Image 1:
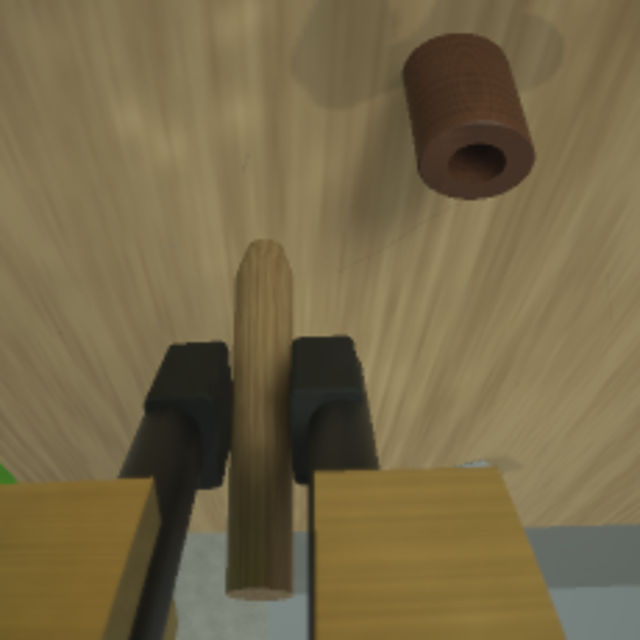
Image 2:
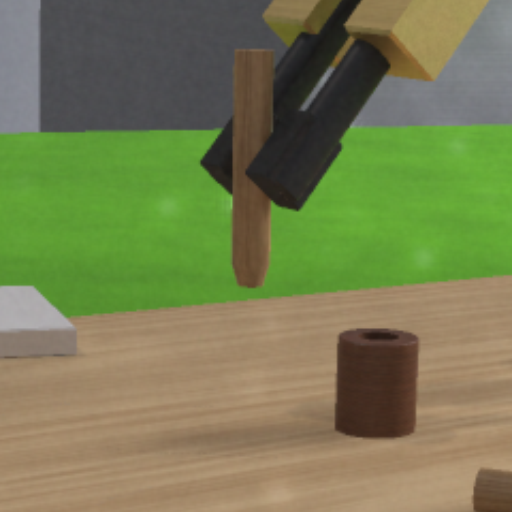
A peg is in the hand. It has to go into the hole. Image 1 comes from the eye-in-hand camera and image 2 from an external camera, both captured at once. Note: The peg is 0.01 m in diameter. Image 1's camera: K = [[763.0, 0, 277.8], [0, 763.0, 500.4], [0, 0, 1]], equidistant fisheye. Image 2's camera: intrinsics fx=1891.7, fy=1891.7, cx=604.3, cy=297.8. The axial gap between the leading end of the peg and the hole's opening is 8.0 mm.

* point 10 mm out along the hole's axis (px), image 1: (486, 208)
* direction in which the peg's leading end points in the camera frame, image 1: [0.01, -0.95, 0.30]
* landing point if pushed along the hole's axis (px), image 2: (249, 315)
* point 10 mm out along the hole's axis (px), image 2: (380, 297)
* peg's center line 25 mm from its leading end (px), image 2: (251, 189)
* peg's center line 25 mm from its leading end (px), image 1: (262, 374)
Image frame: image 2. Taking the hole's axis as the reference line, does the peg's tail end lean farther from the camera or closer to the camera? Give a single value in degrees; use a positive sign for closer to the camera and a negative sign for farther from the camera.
-1.0
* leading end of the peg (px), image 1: (265, 249)
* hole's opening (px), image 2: (378, 336)
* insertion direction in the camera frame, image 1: [-0.01, -0.95, 0.30]
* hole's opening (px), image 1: (477, 163)
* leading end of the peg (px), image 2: (250, 285)
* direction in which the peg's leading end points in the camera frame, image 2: [-0.05, 0.98, 0.17]
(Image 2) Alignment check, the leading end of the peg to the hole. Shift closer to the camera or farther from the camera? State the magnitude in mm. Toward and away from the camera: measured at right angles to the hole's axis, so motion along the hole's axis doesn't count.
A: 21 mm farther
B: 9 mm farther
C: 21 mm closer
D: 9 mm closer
C
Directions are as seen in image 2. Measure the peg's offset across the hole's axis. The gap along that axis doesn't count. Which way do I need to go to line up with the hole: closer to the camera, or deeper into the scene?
Closer to the camera.
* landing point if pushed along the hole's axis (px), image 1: (264, 215)
